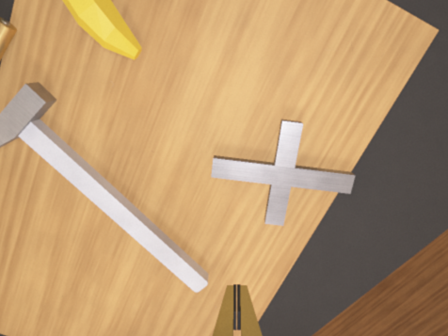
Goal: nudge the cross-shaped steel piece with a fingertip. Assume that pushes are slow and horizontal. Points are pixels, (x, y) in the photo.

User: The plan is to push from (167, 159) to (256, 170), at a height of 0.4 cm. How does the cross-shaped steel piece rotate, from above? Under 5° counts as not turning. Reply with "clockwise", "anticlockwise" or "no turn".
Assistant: no turn
